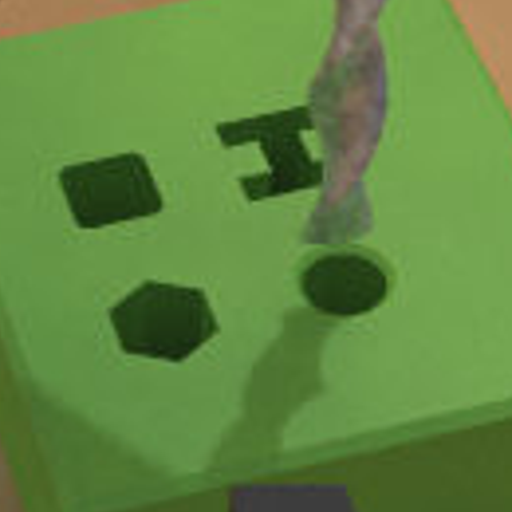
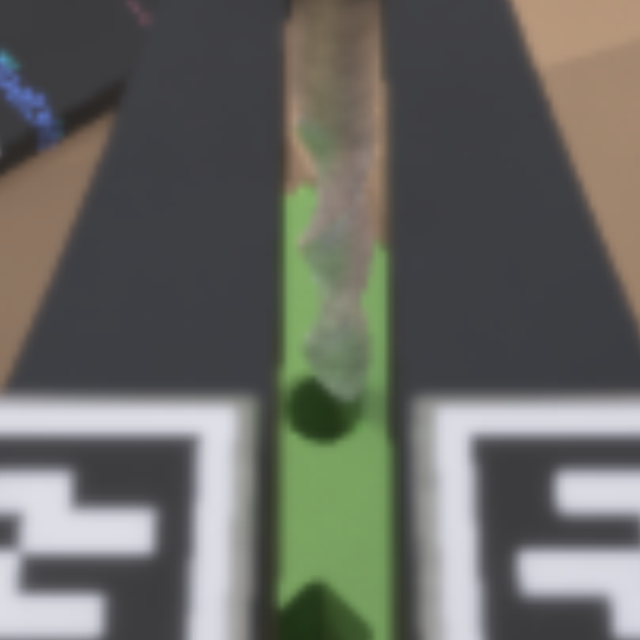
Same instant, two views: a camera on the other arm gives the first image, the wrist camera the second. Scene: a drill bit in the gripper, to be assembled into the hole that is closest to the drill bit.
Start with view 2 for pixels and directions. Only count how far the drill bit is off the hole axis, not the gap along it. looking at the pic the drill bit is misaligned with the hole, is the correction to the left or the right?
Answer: to the left
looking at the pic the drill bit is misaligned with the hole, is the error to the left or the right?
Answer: to the right
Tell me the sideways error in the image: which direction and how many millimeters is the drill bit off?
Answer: Right, 1.1 mm
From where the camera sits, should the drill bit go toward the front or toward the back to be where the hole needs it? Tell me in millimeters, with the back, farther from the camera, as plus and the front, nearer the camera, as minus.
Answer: +0.8 mm
